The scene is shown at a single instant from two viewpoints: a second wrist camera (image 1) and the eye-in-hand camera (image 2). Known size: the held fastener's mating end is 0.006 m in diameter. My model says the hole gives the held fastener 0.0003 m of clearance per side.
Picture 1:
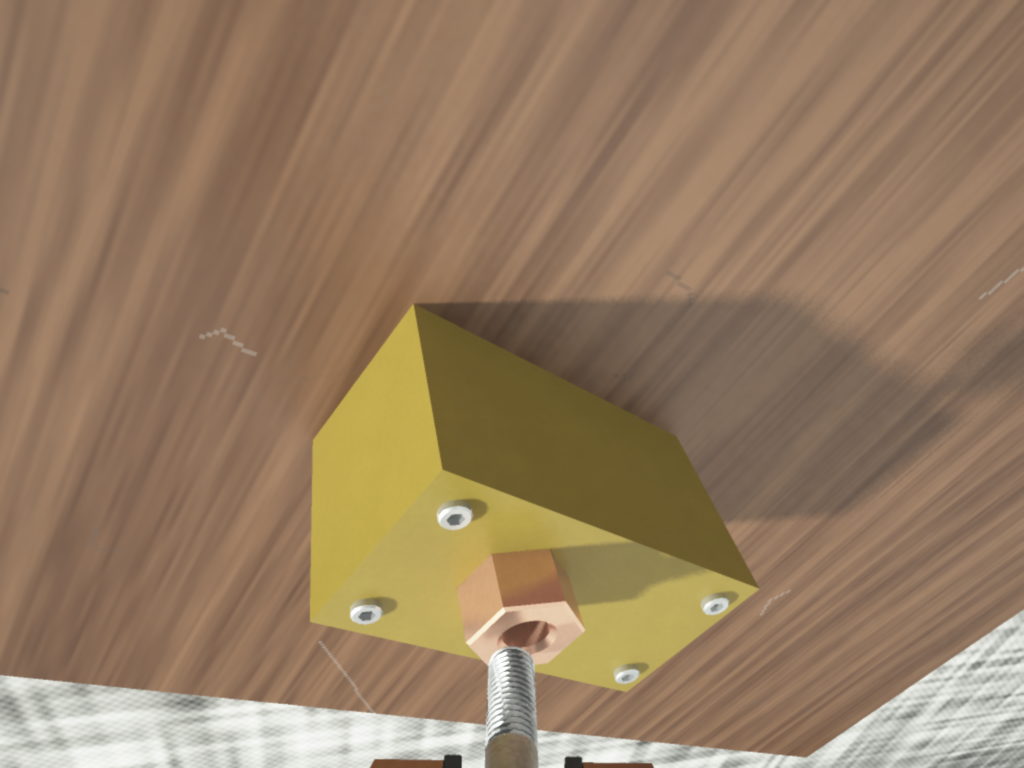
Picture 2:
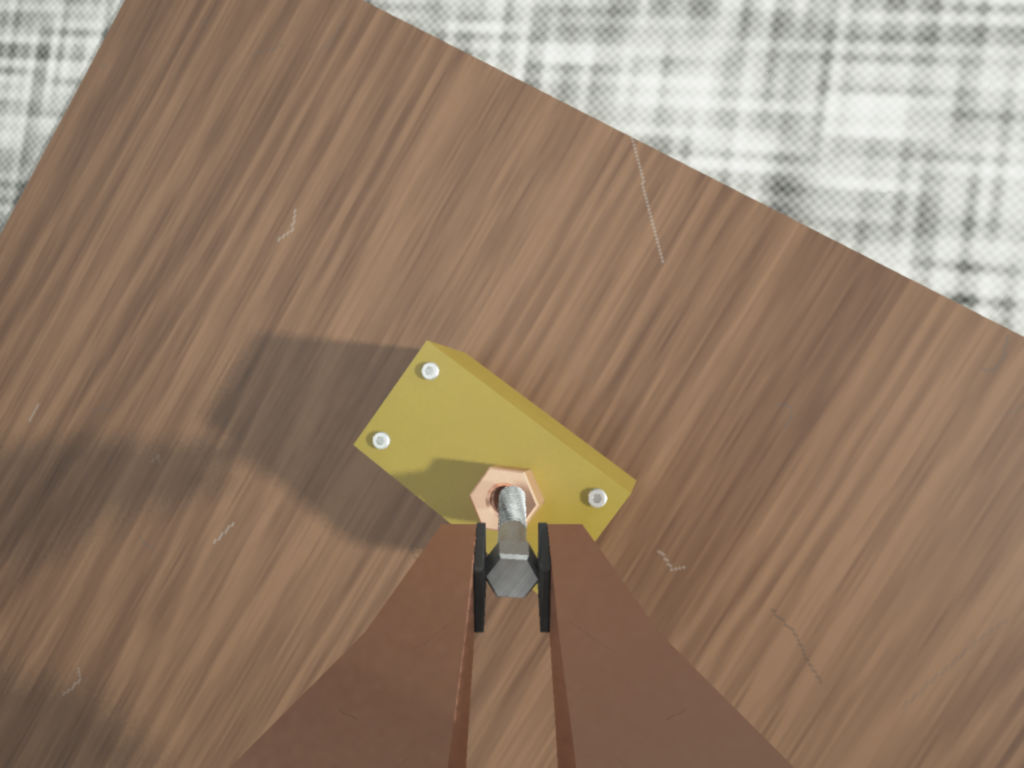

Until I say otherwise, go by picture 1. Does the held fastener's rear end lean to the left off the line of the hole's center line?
Yes
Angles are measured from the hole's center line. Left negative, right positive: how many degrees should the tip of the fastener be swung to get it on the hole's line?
-7.6°
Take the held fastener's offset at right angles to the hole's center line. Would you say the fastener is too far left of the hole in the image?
Yes
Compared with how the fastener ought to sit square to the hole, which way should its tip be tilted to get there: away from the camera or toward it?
Toward it
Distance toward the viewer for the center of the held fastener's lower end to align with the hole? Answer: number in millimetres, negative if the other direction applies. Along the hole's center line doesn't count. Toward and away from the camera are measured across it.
1
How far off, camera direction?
1 mm too far from the camera.
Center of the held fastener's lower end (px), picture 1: x=511, y=664
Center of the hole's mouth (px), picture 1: x=527, y=638
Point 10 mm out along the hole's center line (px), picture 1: x=545, y=712
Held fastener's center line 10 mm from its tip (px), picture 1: x=511, y=720
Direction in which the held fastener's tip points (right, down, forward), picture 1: [0.00, -0.29, 0.96]
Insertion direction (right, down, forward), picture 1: [-0.20, -0.62, 0.76]
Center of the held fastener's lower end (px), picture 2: x=512, y=496
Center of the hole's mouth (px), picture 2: x=503, y=500
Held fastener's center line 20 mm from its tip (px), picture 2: x=512, y=546
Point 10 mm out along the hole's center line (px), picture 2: x=493, y=505
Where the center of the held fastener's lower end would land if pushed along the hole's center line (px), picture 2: x=514, y=495
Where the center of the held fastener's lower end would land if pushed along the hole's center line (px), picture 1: x=507, y=646
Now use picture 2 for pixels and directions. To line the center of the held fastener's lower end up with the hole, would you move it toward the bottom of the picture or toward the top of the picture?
Down
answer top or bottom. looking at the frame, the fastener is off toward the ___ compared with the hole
top
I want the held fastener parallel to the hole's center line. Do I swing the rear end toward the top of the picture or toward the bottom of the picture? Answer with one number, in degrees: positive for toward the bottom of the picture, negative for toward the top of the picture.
-22.6
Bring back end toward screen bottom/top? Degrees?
Toward screen top, 22.6°
